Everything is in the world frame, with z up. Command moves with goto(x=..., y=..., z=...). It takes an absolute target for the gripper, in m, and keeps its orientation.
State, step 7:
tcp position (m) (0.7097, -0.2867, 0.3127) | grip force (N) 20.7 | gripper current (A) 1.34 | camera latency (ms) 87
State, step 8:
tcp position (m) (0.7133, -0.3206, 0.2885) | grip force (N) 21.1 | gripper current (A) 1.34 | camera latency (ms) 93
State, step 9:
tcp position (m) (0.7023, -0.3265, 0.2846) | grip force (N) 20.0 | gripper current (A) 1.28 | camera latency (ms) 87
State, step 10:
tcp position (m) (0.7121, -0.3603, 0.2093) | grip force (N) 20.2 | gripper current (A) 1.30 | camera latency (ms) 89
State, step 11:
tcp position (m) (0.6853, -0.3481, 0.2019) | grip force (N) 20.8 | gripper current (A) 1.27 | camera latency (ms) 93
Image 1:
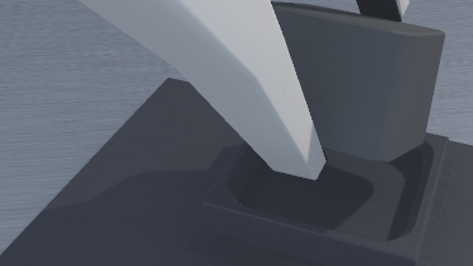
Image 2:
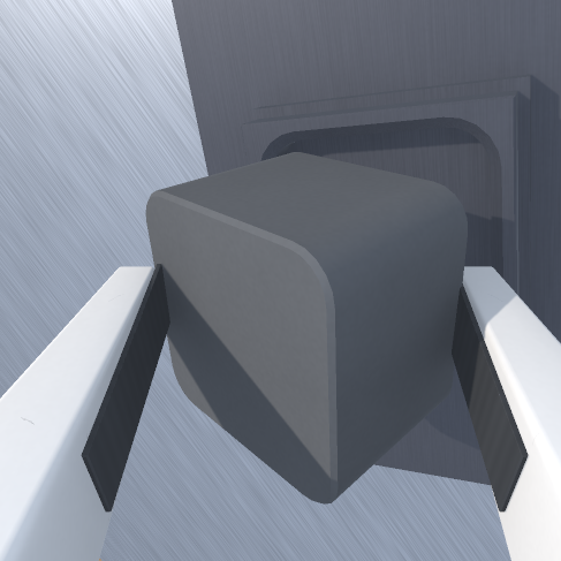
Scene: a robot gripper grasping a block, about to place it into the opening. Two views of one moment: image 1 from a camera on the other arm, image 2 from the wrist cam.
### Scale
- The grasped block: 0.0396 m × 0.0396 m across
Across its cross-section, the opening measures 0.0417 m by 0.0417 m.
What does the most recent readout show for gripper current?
1.27 A
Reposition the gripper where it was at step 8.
goto(x=0.7133, y=-0.3206, z=0.2885)
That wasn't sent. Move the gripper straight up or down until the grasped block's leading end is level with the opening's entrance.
goto(x=0.6853, y=-0.3481, z=0.1920)
